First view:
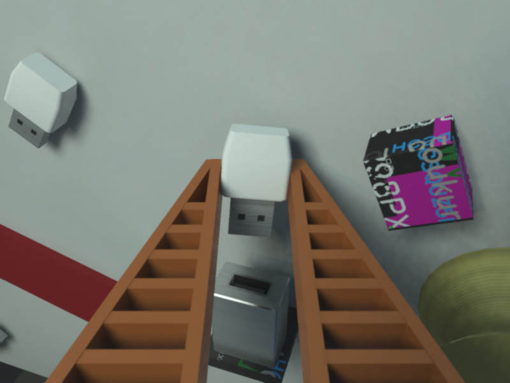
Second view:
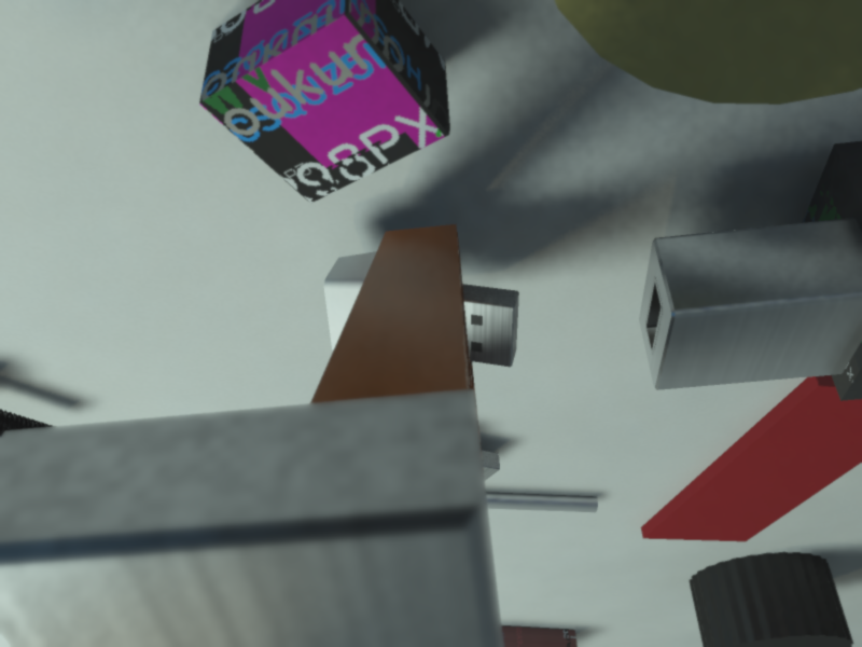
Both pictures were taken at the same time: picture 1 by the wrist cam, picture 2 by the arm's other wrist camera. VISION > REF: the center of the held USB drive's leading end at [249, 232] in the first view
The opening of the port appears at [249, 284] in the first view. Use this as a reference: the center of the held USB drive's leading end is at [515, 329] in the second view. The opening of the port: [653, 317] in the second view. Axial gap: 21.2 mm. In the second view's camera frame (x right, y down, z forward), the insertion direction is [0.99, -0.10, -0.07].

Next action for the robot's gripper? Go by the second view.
Swing the held USB drive's tail end 13 degrees toward the bottom of the picture and 8 degrees nearer to the camera, pivoting on its leading end. Roll it 19 degrees clockwise, as seen from its tail end. Then slide it straight in.
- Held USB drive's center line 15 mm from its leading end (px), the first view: [254, 182]
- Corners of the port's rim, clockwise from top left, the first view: [233, 274], [271, 283], [266, 295], [228, 285]
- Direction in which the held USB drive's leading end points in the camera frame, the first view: [-0.09, 0.92, 0.38]
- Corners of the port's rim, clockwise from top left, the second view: [655, 280], [661, 306], [652, 351], [646, 326]
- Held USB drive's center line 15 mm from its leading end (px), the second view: [422, 317]
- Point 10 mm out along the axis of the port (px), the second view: [587, 323]
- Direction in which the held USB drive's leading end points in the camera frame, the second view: [0.97, 0.13, -0.22]
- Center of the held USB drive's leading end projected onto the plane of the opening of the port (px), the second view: [653, 316]
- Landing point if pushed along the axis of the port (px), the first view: [249, 284]
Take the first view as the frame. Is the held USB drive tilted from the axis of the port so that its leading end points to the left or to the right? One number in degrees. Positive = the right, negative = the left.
-6
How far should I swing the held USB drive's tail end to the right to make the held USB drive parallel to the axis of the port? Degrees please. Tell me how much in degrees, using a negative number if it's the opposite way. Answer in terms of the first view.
-6
